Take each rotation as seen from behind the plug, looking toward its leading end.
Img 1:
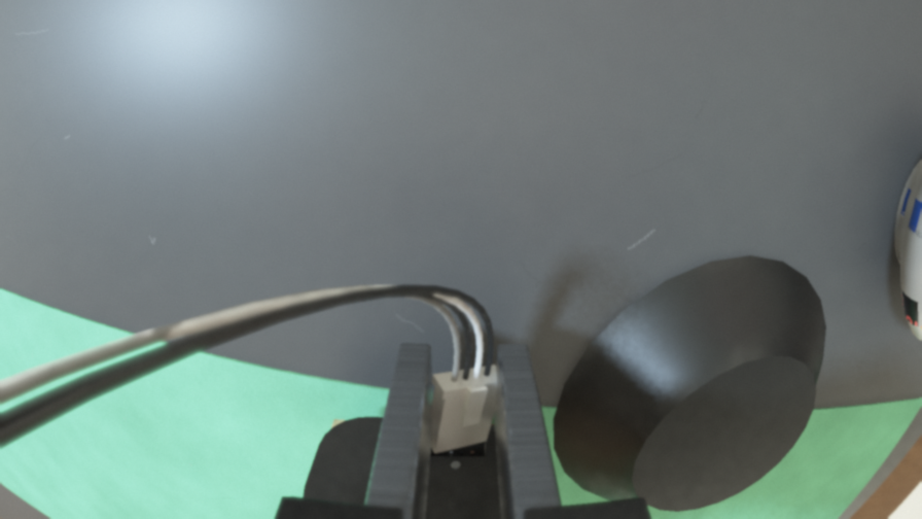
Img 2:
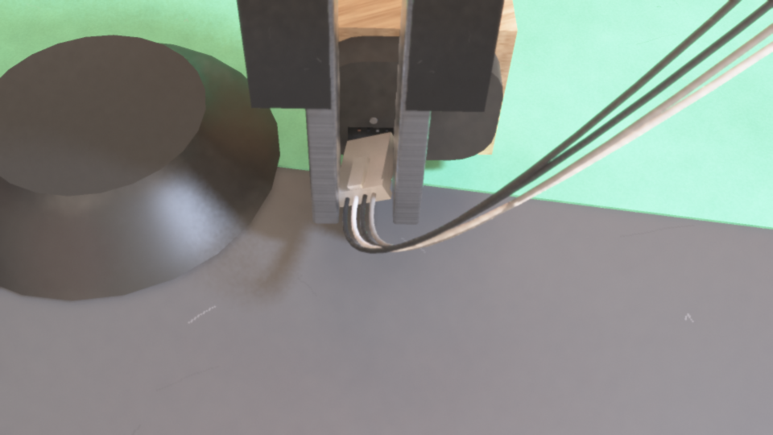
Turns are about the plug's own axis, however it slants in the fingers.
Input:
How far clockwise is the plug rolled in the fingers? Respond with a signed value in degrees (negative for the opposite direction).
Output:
-27

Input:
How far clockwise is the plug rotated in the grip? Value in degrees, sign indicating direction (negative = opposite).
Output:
-27
